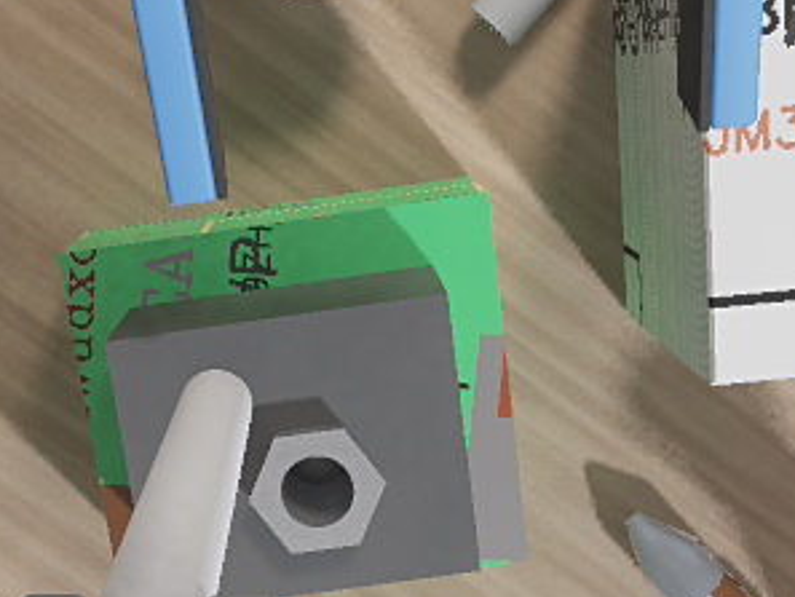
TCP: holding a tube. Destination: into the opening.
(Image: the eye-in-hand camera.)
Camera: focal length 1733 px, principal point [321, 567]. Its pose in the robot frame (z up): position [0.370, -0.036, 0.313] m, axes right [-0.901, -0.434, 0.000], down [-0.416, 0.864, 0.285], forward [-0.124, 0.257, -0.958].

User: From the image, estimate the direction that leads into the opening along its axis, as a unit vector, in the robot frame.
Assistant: [0.00, 0.00, -1.00]
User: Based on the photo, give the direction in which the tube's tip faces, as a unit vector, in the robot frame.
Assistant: [0.00, 0.00, -1.00]
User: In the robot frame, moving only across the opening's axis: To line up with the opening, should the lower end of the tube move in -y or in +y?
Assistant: +y
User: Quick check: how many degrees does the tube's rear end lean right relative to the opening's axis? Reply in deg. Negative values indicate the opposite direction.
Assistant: 0
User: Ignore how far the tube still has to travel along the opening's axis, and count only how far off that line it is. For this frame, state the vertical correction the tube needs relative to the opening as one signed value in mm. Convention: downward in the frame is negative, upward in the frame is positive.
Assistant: -14.0 mm
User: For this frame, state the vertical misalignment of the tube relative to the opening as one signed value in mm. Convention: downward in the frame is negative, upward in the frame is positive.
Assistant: +14.0 mm
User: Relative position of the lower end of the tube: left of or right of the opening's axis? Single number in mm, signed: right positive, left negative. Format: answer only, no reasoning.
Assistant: -13.7
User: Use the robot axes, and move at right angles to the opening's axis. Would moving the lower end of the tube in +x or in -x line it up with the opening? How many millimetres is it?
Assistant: -x, 18.4 mm
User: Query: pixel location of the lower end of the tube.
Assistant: [216, 405]
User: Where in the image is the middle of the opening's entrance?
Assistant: [317, 491]
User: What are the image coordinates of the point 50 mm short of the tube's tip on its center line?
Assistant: [189, 495]
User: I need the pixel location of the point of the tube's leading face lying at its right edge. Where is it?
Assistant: [252, 405]
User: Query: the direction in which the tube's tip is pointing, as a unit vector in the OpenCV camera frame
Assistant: [0.00, -0.29, 0.96]
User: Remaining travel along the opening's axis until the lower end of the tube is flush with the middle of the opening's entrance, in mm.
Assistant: Can't tell exactly when looking along the axis: roughly 0 to 25 mm. A look from the side would help.
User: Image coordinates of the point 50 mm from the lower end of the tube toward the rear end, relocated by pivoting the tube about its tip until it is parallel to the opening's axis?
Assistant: [189, 495]
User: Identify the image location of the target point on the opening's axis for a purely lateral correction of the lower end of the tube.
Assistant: [317, 505]
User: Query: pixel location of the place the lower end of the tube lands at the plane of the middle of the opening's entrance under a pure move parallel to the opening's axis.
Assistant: [219, 394]
